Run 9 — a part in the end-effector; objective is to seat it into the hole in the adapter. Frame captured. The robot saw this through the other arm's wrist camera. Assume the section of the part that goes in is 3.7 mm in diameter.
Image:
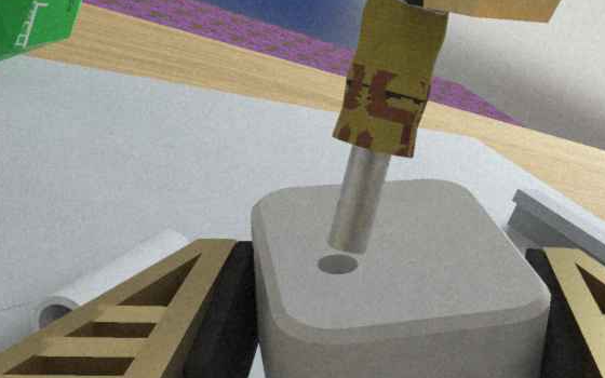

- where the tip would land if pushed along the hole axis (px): (345,302)
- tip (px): (346,248)
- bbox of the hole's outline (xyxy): [316, 254, 358, 274]
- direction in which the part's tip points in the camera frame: [-0.27, 0.96, 0.13]
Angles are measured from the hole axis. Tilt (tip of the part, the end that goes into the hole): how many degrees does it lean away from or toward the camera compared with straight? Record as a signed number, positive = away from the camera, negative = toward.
-16.0°
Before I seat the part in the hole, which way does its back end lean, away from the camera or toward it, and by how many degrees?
Away from the camera, by 16.0 degrees.
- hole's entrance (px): (337,264)
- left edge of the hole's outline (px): (316,264)
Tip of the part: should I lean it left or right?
Right.
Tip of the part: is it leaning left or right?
Left.
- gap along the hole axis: 5.9 mm
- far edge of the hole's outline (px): (337,254)
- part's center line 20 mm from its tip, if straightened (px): (349,34)
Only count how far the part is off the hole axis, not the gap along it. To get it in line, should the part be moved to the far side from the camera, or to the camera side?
To the far side from the camera, 7.4 mm.
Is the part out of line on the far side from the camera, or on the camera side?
On the camera side, 7.4 mm.
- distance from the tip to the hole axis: 7.5 mm
